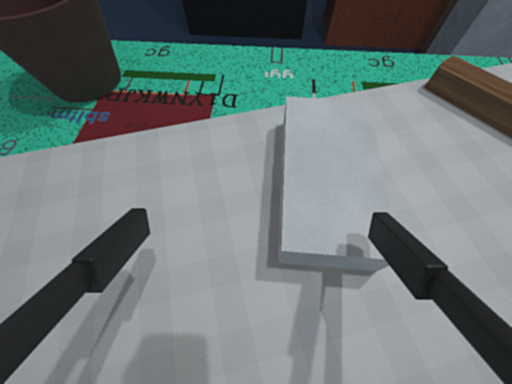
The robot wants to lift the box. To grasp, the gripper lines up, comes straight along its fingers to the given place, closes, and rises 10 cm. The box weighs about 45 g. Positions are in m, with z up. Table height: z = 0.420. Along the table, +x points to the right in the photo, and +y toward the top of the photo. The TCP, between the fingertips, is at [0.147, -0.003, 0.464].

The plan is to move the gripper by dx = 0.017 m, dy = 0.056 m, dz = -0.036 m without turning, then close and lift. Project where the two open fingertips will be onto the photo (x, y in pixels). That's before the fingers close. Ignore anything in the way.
[210, 165] and [353, 167]

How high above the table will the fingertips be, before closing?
0.008 m

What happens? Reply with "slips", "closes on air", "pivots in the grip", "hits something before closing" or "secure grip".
hits something before closing

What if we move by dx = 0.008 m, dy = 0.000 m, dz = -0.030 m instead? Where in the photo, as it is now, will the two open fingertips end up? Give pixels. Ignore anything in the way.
[183, 241] and [360, 244]

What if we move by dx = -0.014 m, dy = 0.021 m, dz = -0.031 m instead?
[153, 208] and [316, 210]

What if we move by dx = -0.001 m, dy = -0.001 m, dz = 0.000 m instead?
[146, 224] and [368, 227]

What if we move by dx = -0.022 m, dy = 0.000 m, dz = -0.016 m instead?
[119, 232] and [314, 236]

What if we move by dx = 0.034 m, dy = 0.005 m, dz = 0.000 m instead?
[223, 211] and [440, 214]

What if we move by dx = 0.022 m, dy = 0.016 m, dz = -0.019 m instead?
[207, 208] and [388, 211]

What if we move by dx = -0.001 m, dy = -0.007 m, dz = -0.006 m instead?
[147, 241] and [365, 245]
